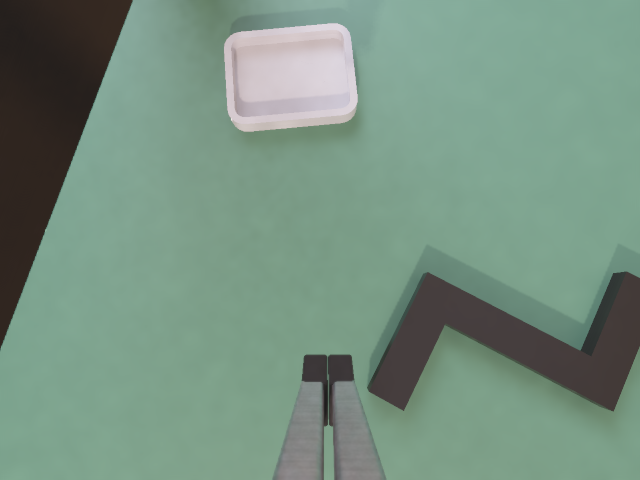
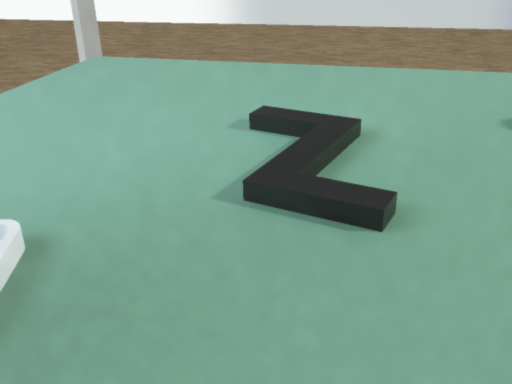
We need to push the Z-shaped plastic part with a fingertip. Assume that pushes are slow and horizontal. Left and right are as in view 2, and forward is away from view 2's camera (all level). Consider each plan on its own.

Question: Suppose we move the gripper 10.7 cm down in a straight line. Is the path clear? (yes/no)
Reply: yes

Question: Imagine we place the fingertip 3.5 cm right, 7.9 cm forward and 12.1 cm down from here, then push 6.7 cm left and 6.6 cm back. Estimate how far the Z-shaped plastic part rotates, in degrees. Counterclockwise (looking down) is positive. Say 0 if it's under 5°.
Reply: -28

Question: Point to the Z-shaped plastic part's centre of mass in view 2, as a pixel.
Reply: (309, 154)

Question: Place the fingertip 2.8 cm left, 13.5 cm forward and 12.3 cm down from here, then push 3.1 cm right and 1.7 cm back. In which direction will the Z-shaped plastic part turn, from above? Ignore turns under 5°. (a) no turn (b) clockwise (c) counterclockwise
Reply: a

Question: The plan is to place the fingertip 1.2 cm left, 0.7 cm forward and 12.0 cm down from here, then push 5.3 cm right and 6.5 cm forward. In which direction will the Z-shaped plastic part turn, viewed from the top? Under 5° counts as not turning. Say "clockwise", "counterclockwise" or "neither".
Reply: counterclockwise

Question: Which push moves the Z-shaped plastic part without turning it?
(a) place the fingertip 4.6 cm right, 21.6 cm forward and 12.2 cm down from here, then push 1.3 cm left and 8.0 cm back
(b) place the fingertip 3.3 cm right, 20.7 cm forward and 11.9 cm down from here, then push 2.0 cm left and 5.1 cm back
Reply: (b)

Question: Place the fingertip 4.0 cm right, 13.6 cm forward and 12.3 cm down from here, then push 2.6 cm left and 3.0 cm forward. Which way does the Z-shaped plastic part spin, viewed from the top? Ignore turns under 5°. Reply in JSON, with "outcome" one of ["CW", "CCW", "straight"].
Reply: {"outcome": "CCW"}

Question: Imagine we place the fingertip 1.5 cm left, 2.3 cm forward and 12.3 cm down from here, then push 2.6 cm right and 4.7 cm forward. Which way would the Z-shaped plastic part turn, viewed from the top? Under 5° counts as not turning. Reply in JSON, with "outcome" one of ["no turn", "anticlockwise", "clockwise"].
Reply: {"outcome": "anticlockwise"}

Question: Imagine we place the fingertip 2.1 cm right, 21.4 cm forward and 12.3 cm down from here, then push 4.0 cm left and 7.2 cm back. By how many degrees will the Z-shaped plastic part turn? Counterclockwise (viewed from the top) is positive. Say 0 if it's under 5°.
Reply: 16

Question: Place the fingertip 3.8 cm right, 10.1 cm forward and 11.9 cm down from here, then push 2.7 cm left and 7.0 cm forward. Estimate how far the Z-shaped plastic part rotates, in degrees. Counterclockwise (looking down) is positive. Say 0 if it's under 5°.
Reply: 18

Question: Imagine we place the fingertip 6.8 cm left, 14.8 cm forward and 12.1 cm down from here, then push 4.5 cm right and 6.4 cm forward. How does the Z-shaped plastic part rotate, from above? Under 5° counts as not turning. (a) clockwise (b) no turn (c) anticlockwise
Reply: a
